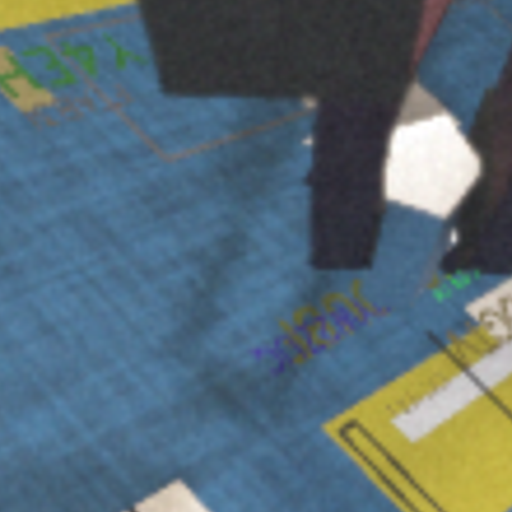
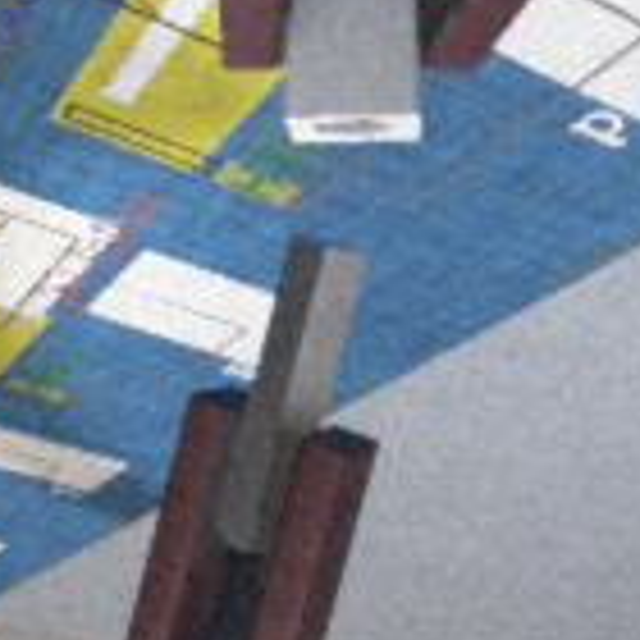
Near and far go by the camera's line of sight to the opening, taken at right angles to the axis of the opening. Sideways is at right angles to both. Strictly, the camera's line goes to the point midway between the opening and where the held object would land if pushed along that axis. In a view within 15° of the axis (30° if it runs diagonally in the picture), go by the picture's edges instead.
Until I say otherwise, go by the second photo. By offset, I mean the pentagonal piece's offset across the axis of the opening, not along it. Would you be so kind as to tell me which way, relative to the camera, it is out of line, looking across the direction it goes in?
Away from the camera

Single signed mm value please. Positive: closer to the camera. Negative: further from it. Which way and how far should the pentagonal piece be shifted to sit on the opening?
24

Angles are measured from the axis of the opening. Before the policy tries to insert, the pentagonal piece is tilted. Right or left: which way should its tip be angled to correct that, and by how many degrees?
Left, 15 degrees

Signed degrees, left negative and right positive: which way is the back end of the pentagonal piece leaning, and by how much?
-15°

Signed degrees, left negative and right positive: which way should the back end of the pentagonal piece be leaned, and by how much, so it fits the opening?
+15°

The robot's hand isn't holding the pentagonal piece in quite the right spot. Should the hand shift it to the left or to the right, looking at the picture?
It should shift it to the right.

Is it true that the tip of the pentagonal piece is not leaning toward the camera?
No

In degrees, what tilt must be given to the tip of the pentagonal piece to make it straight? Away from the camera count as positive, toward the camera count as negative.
+11°
